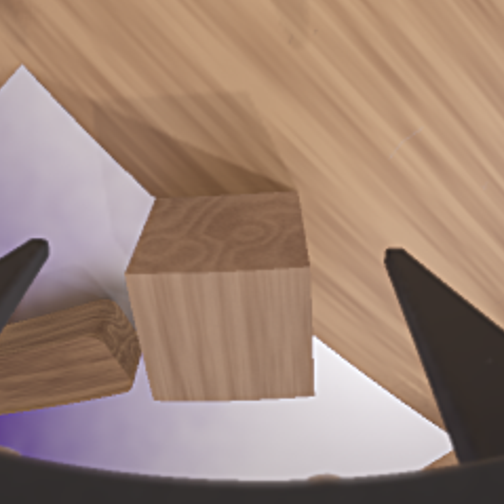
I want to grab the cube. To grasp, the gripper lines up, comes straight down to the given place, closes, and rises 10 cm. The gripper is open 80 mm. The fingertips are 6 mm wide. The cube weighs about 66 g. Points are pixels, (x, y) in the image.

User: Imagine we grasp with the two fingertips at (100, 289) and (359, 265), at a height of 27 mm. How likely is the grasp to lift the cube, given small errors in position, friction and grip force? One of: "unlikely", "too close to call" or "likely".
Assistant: likely
